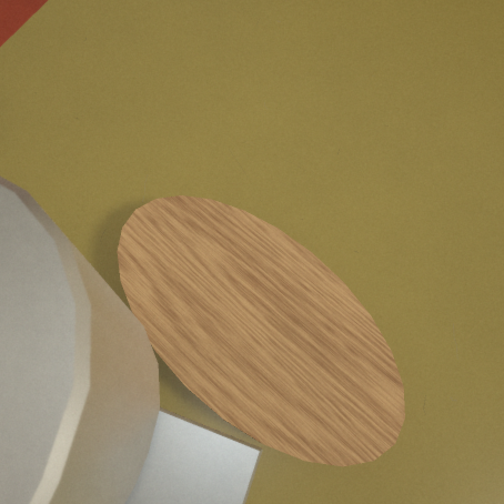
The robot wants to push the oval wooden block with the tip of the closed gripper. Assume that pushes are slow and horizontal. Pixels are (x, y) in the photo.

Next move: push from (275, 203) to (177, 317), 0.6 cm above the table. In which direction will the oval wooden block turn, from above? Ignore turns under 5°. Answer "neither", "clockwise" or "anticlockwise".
anticlockwise
